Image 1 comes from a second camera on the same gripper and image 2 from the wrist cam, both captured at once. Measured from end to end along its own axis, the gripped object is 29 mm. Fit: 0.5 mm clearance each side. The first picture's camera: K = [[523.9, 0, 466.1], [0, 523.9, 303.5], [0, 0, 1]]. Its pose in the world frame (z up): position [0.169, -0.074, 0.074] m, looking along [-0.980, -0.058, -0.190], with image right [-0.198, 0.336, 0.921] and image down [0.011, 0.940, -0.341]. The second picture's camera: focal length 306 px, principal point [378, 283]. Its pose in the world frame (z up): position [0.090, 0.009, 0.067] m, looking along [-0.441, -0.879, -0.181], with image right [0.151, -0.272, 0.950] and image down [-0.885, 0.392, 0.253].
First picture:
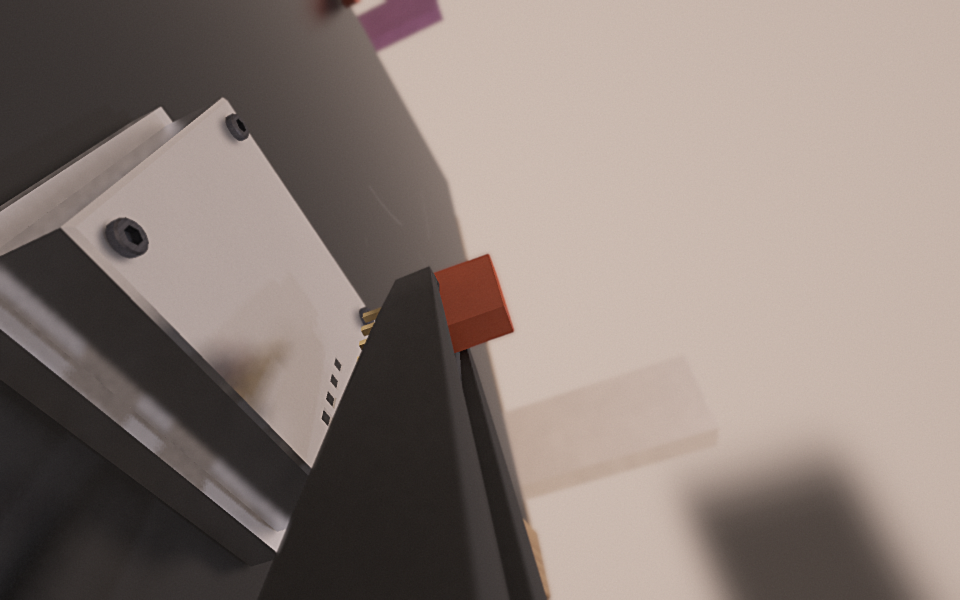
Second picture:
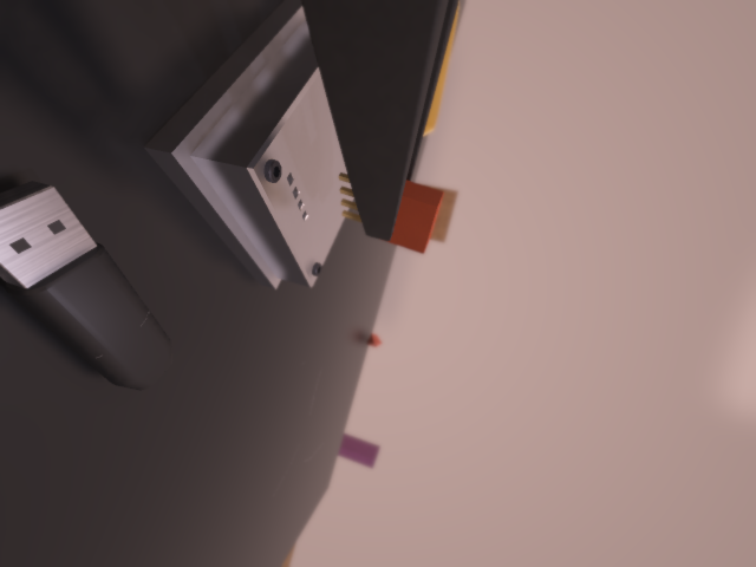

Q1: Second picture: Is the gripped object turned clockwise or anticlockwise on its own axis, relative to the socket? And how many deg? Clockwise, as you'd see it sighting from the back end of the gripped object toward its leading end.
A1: 3 degrees clockwise
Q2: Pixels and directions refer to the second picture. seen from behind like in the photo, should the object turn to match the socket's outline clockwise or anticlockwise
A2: anticlockwise
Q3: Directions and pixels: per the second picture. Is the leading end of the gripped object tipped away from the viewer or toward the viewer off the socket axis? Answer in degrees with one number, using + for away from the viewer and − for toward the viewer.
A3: -1
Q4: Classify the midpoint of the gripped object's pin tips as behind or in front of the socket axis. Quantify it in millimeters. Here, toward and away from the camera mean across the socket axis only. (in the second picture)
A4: 7.0 mm behind
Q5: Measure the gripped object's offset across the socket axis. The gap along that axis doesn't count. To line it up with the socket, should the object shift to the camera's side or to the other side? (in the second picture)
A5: the camera's side
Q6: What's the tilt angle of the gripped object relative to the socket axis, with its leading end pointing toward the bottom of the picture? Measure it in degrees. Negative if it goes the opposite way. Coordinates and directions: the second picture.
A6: -6
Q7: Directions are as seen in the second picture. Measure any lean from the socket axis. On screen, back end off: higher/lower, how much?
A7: Lower, 6°
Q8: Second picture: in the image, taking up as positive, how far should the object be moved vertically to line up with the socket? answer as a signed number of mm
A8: -3.4 mm
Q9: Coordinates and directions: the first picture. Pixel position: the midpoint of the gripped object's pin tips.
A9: [361, 338]
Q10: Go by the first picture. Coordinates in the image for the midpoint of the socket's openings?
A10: [333, 389]
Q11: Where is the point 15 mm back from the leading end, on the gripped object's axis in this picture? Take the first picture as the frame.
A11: [432, 313]
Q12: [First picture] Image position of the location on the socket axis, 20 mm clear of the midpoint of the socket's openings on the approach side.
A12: [421, 358]
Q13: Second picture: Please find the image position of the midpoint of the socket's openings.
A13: [298, 198]
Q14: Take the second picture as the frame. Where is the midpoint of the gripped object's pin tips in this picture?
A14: [341, 195]
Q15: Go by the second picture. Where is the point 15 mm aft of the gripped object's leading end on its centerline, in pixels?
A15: [387, 210]
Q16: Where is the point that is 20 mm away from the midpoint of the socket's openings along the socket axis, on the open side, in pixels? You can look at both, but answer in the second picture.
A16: [363, 212]
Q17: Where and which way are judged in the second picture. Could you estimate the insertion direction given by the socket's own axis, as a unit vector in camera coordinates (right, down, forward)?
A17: [-0.95, -0.25, 0.18]
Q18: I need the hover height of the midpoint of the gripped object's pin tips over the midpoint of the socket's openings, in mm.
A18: 10.2
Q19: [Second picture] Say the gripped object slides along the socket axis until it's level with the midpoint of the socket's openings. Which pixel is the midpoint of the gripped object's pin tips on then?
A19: [311, 189]
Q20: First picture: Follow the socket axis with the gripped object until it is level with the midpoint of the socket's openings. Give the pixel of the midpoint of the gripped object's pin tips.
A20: [317, 355]
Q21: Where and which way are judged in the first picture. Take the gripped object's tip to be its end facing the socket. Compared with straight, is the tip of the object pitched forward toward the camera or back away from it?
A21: The tip is pitched forward toward the camera.
